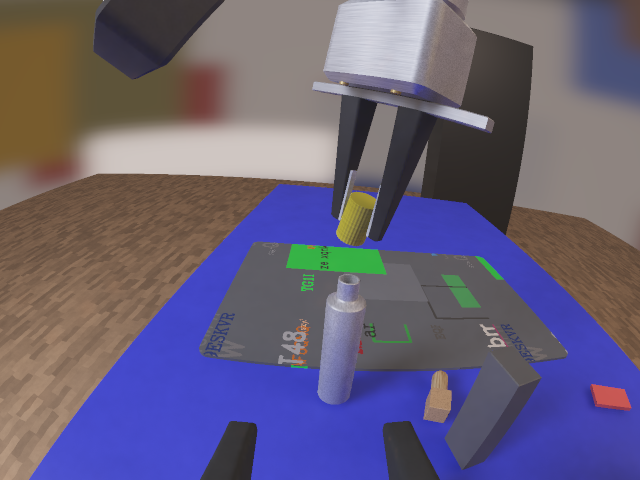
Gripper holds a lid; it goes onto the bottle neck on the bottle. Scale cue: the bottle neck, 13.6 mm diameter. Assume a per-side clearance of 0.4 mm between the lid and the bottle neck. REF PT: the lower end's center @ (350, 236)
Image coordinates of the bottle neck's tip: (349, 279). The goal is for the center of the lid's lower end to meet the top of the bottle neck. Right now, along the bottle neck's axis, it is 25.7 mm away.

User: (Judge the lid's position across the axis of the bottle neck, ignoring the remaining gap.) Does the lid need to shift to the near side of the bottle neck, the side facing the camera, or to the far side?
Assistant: near
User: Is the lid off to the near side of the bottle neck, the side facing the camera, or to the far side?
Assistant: far
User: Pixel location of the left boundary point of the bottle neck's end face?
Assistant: (338, 277)
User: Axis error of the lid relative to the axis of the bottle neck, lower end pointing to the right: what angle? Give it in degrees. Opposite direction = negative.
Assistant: -14
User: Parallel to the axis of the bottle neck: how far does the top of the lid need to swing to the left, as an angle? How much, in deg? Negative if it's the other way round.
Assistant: 14
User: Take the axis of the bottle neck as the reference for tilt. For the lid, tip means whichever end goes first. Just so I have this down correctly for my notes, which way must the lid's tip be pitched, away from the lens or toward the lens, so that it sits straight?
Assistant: Toward
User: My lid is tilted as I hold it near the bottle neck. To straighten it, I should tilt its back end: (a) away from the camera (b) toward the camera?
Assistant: a
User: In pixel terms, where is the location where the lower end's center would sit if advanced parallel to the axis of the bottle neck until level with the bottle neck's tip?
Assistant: (346, 274)
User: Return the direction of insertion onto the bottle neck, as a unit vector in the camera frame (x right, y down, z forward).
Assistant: [-0.07, 0.93, 0.37]
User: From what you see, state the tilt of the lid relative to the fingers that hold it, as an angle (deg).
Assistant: 13°
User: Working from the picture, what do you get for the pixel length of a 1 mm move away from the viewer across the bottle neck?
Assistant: 0.8
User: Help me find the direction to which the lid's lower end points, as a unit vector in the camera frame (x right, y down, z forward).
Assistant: [-0.28, 0.77, 0.57]
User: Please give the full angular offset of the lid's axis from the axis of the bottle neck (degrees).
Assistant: 19°
